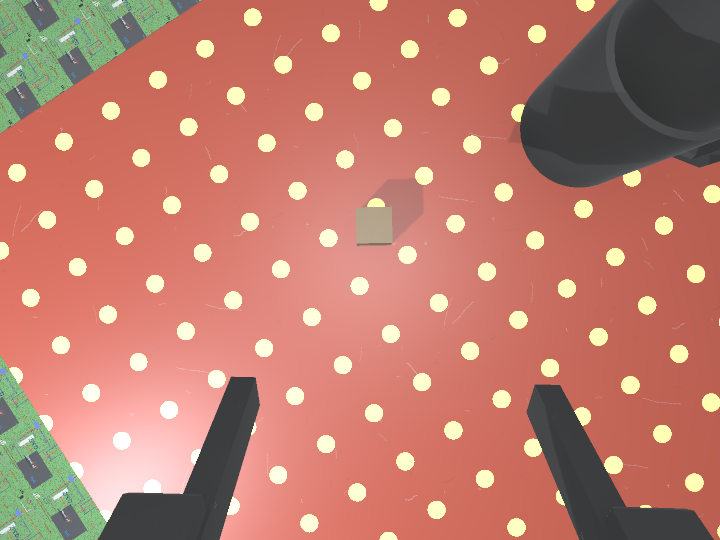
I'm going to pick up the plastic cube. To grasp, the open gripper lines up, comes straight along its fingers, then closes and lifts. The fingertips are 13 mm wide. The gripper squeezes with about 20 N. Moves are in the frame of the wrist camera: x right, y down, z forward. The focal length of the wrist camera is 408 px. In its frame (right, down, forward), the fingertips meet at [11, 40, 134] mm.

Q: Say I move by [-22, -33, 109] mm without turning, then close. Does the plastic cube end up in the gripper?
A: No.
